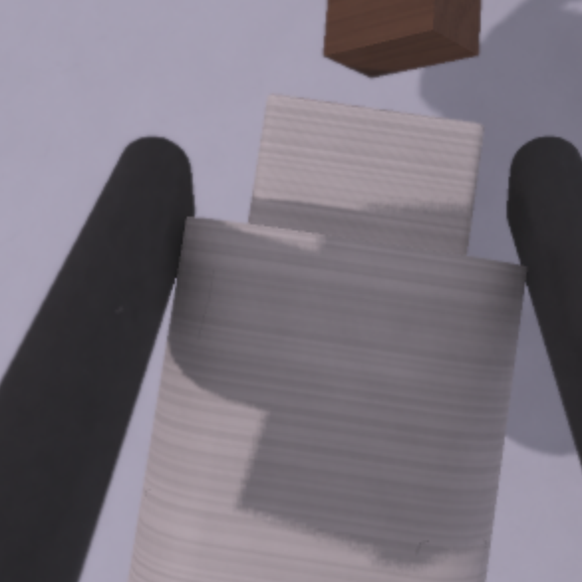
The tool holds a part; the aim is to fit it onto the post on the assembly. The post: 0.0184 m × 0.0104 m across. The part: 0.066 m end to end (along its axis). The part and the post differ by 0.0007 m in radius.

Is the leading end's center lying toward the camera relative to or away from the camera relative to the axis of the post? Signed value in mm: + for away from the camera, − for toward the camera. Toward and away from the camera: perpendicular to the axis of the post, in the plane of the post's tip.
+1.8
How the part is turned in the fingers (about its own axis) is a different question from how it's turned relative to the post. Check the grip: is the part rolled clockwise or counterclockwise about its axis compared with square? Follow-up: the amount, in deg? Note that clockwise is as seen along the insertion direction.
Counterclockwise, 1 degree
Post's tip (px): (399, 56)
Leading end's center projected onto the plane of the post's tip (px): (379, 59)
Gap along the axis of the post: 8.7 mm
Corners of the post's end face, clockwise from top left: (322, 56), (432, 29), (479, 55), (371, 78)
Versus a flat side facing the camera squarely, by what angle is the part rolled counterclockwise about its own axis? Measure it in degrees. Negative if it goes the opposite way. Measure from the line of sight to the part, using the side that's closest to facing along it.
+1
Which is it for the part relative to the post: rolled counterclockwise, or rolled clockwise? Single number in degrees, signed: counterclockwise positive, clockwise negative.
-40
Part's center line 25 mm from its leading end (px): (348, 307)
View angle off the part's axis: 80 degrees
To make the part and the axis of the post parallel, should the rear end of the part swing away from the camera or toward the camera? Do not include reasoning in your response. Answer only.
Toward
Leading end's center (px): (375, 121)
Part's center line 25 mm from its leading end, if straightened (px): (362, 308)
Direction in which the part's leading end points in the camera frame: [0.15, -0.99, 0.08]
